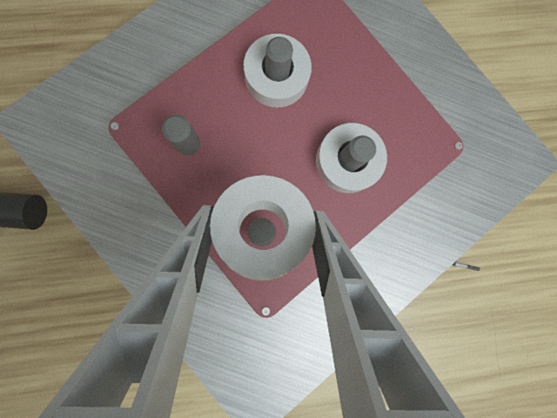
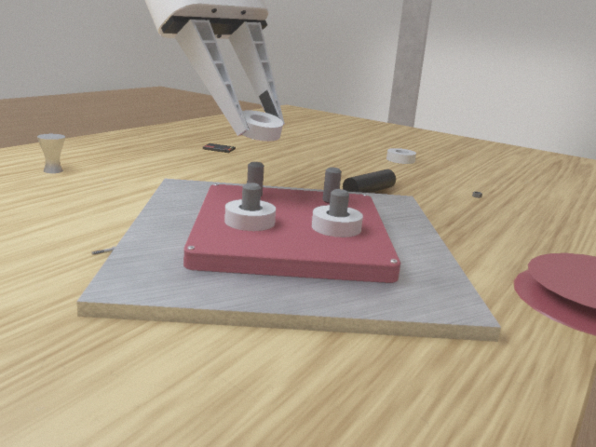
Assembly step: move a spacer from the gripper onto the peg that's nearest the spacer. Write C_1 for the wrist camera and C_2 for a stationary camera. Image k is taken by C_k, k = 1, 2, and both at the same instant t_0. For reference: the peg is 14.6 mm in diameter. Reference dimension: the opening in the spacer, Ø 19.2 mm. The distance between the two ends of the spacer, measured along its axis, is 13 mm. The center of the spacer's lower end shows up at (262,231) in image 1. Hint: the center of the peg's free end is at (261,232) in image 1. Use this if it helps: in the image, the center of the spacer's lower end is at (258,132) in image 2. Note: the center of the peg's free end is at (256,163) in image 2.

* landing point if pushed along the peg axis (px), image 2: (256,163)
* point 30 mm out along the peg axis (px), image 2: (258,129)
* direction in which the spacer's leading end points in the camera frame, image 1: [-0.07, 0.27, 0.96]
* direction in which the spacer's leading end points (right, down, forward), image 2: [-0.22, 0.87, 0.44]
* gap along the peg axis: 27.6 mm
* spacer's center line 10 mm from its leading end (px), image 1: (263,226)
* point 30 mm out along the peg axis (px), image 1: (262,231)
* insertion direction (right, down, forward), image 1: [-0.06, 0.08, 1.00]
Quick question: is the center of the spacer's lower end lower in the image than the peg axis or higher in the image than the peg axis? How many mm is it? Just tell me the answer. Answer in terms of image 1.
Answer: 0.0 mm
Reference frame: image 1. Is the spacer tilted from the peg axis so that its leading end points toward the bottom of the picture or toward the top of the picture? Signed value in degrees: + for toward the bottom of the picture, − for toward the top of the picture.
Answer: 11.0
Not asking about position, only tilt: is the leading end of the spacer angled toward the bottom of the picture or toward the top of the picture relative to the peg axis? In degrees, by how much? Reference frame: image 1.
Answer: 11.0 degrees down
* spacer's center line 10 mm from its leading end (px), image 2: (260,121)
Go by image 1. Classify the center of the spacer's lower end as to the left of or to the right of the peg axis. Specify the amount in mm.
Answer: 0.0 mm
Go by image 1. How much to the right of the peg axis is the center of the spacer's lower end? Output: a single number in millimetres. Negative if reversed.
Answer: 0.0
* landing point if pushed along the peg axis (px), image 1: (261,232)
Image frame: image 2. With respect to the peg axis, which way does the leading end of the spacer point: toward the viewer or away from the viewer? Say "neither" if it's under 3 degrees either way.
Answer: away
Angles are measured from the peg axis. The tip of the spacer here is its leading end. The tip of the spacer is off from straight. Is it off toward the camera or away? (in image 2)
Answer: away
